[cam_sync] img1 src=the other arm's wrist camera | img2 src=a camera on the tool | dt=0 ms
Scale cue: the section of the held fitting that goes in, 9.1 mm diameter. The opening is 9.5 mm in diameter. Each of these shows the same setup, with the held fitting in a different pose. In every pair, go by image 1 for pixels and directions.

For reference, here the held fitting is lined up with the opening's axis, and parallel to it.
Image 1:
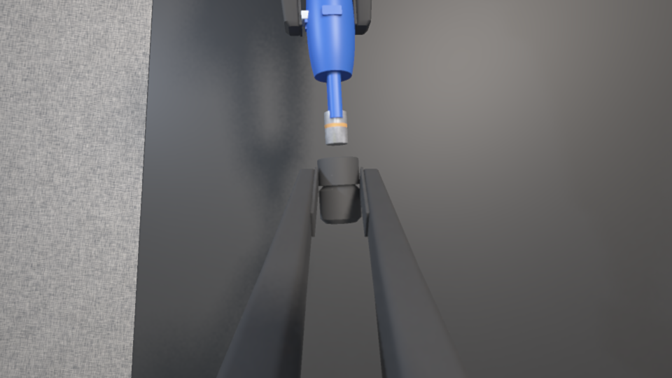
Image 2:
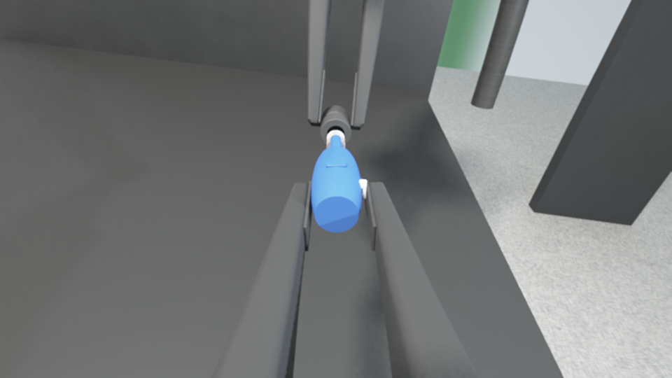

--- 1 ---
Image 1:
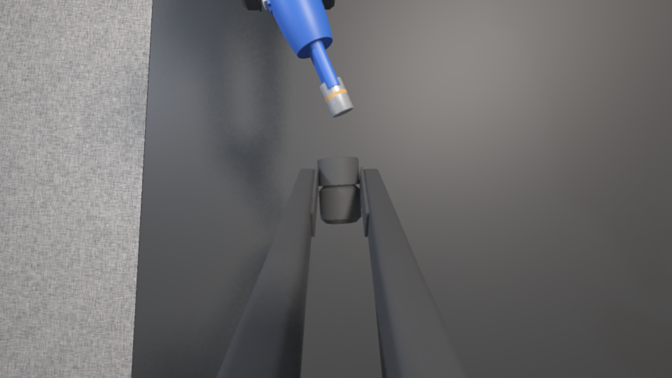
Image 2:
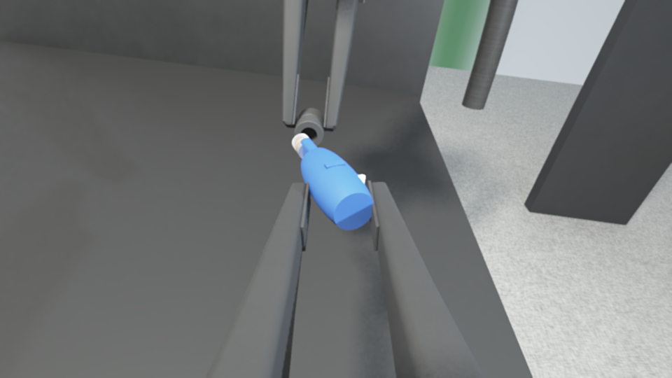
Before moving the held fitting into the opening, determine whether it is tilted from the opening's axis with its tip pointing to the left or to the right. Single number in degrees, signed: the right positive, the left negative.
21
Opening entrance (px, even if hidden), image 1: [337, 158]
